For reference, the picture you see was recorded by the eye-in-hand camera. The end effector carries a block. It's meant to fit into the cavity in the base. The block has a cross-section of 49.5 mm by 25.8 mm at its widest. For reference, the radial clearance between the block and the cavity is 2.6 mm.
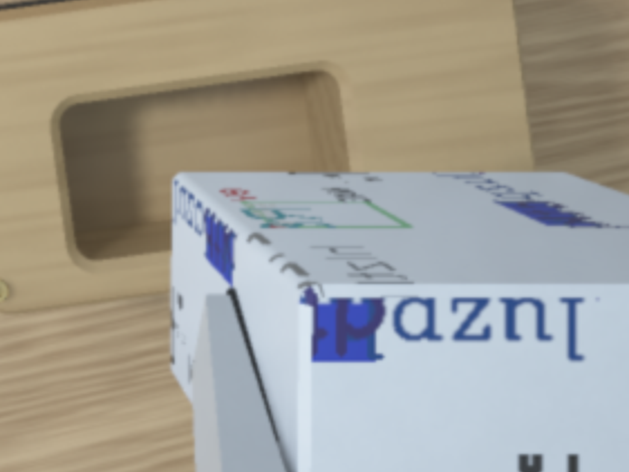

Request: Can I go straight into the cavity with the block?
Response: No. Twist the block 8° counterclockwise, as seen from its tail end. Move the block 2.2 mm toward the bottom of the picture. Then guide it straight in.
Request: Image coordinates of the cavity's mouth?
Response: (209, 167)
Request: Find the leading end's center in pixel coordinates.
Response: (369, 273)
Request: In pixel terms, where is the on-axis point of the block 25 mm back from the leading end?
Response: (456, 337)
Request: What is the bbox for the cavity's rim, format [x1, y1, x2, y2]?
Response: [57, 68, 361, 266]
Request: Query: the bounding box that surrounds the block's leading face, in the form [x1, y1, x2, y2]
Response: [176, 177, 563, 369]
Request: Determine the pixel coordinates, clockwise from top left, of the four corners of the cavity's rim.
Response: (57, 107), (340, 68), (361, 227), (79, 266)
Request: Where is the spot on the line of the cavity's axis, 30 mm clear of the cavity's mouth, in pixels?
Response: (251, 199)
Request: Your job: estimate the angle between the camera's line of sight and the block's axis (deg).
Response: 24°
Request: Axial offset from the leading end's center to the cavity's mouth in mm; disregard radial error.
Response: 85.1 mm
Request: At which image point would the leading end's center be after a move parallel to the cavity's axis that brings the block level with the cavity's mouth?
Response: (208, 156)
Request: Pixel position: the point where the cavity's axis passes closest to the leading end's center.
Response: (371, 291)
